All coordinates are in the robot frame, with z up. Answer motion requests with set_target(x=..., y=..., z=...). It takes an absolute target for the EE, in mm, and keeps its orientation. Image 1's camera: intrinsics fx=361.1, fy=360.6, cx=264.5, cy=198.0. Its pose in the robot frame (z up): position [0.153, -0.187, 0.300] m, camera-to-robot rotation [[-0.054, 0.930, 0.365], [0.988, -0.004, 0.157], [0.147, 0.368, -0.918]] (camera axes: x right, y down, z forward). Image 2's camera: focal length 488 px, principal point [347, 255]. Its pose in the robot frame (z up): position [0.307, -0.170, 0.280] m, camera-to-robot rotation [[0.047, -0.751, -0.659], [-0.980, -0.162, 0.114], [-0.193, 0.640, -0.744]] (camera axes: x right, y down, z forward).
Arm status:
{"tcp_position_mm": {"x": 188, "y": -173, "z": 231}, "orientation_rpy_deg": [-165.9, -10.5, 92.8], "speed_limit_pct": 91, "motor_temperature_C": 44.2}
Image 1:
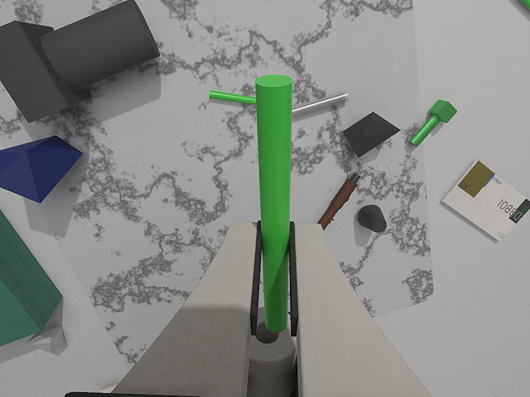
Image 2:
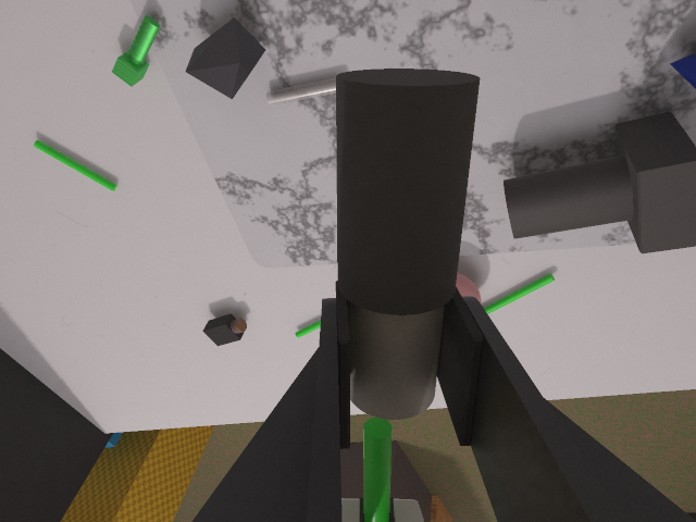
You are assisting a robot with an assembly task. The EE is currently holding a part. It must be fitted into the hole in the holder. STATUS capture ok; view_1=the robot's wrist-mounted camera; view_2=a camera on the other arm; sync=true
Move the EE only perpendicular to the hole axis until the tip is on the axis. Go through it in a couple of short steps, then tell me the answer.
Now at {"x": 188, "y": -173, "z": 231}
Move by {"x": -1, "y": -2, "z": -3}
x: 188 - 1 = 187
y: -173 - 2 = -175
z: 231 - 3 = 228
Answer: set_target(x=187, y=-175, z=228)

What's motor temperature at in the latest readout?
44.2 C
